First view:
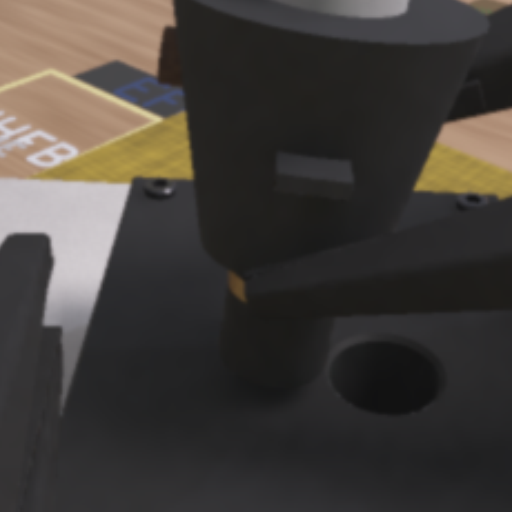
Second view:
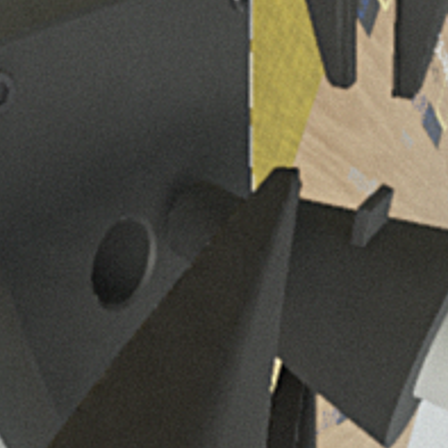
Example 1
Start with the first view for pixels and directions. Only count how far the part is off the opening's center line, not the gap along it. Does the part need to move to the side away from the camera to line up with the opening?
Yes
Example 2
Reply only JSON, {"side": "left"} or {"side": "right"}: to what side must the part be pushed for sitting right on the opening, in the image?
{"side": "right"}
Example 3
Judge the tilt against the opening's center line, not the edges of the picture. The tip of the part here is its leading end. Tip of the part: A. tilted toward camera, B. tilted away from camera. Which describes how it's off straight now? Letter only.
A
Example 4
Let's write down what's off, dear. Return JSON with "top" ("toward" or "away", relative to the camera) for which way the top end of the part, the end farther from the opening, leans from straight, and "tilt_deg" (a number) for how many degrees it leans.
{"top": "away", "tilt_deg": 7}
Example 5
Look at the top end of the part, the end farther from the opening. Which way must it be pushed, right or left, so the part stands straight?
Left
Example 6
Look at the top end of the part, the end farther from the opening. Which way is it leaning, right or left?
Right
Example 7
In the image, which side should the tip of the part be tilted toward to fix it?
Right
